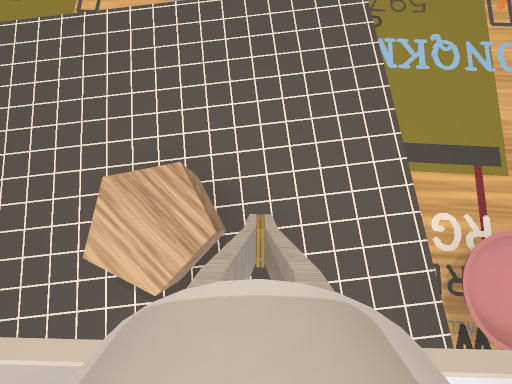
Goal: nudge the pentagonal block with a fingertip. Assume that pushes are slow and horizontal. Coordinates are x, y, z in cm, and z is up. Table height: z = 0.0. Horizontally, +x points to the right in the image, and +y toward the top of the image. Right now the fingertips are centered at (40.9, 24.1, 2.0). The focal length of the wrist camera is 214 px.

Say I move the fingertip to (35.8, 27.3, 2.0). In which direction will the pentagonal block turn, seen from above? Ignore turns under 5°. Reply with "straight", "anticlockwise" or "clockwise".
anticlockwise

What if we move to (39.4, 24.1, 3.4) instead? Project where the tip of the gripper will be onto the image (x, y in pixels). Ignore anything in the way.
(234, 230)
